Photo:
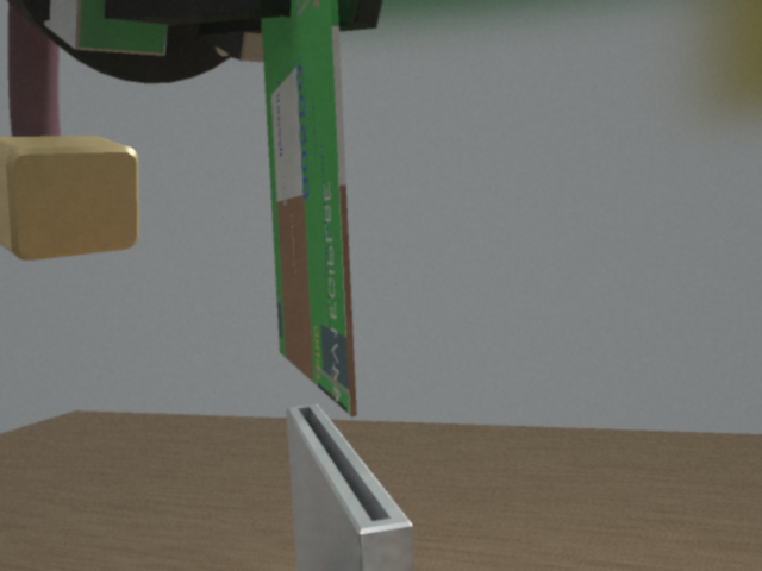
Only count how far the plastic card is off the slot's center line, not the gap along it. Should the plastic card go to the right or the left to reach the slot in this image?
The right

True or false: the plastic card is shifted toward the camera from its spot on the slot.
False
